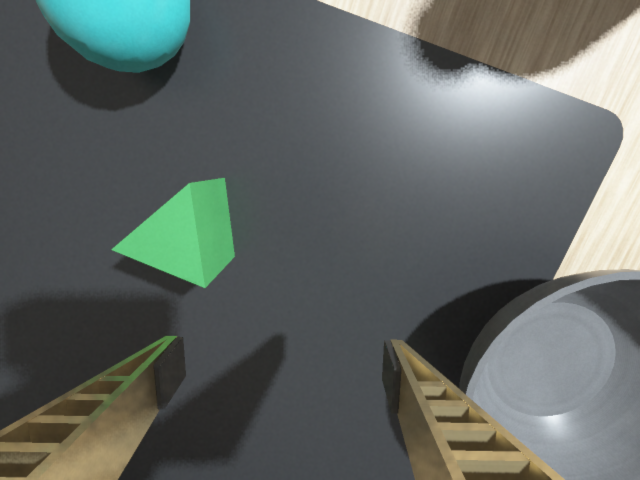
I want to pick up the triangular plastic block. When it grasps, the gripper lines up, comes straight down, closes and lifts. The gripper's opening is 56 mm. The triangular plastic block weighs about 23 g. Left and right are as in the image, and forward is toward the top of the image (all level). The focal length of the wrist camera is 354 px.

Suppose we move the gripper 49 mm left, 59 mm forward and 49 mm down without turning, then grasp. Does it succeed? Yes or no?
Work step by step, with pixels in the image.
Open fingertips: (93, 147) and (239, 150)
Their height above the table: 24 mm
Way in: clear.
Between the pads: nothing. They close 5 mm to the side of it.
Answer: No

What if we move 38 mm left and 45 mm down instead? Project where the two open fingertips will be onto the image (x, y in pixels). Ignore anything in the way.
(134, 297) and (271, 299)

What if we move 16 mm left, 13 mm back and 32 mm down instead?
(178, 341) and (326, 344)
